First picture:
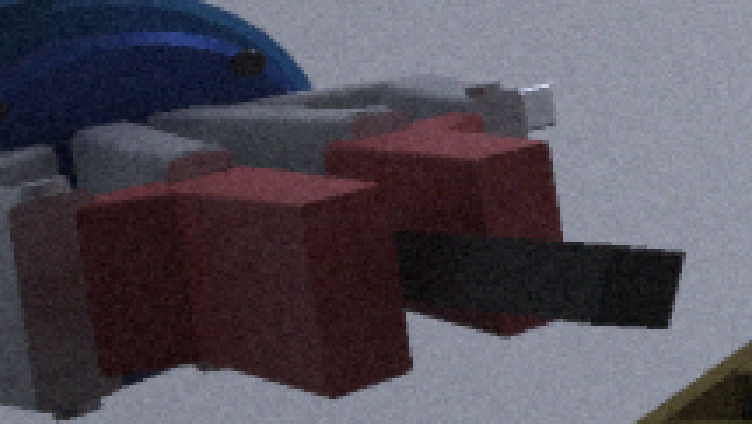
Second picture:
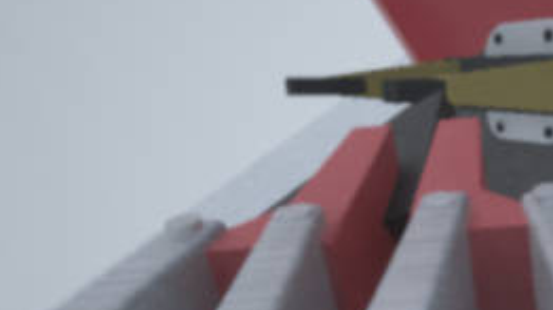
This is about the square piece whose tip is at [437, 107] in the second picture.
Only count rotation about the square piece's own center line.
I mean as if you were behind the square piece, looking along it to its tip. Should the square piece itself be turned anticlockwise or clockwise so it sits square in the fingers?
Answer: clockwise
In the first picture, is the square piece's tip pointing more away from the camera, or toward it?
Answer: toward
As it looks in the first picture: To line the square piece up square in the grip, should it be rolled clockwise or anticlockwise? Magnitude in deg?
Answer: anticlockwise, 23.7°
